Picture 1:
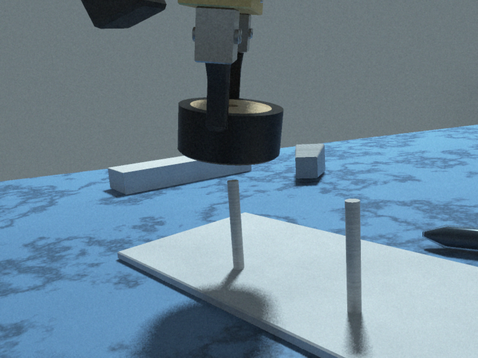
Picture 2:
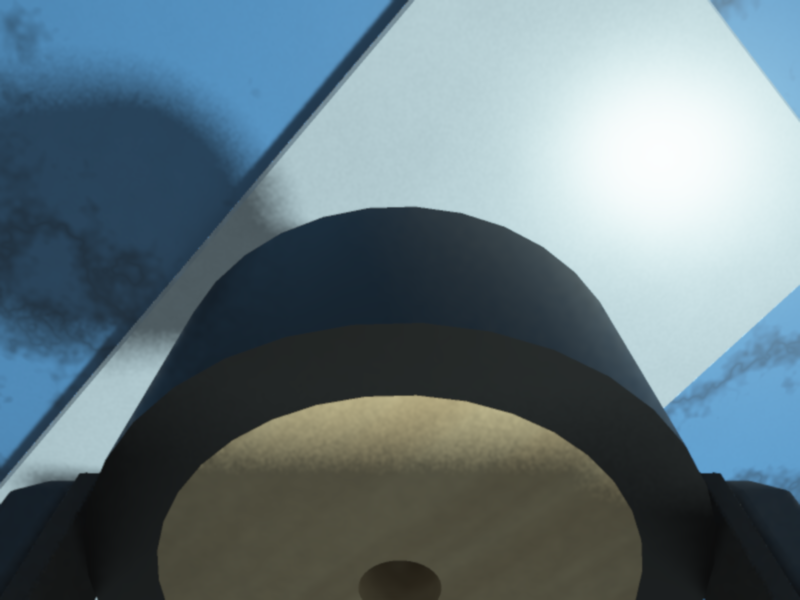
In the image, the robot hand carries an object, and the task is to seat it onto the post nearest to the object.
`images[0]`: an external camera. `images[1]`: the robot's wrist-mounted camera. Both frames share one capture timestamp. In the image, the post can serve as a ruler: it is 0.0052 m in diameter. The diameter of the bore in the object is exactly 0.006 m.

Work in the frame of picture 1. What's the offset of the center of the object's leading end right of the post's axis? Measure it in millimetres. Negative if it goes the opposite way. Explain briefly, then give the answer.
Leading end at [228, 150], post at [232, 180]
Gap along the axis ≈ 14.4 mm
Pushed straight on, it lands at [231, 183]
Its miss has a component of 1.9 px left
Scale that way ≈ 2.25 px/mm
Offset = 1.9 / 2.25 = 0.8 mm
Answer: -0.8
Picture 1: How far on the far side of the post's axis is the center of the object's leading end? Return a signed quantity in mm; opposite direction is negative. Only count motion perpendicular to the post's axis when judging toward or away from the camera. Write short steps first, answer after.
Picture 1: leading end at [228, 150], post at [232, 180]
Picture 2: leading end at [399, 414], post at [430, 352]
Let g be the gap along the axis, d the offset away from picture 1's camera, and s the offset to the right in picture 1
s ≈ -0.9 mm
In picture 1 it looks 13.1 mm out along the axis: 0.98 g + 0.2 d = 13.1
In picture 2 it looks -5.1 mm across the axis (right is positive): 0.98 d - 0.22 s = -5.1
Solving: g = 14.5 mm, d = -5.4 mm
Answer: -5.4
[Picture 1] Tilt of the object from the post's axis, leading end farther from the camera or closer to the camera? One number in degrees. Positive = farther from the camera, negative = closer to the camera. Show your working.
If it were straight, the object would be seen about 82° from end-on
It's seen about 75° from end-on
Its tail end leans 82 - 75 = 7° closer to the camera, so its leading end points farther from the camera
Answer: 7
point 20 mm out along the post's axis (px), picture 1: [229, 136]
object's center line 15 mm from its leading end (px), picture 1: [230, 116]
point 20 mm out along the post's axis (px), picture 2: [465, 443]
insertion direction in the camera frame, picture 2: [-0.11, -0.34, 0.93]
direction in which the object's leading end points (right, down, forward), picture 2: [0.00, -0.47, 0.88]
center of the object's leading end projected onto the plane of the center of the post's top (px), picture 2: [386, 353]
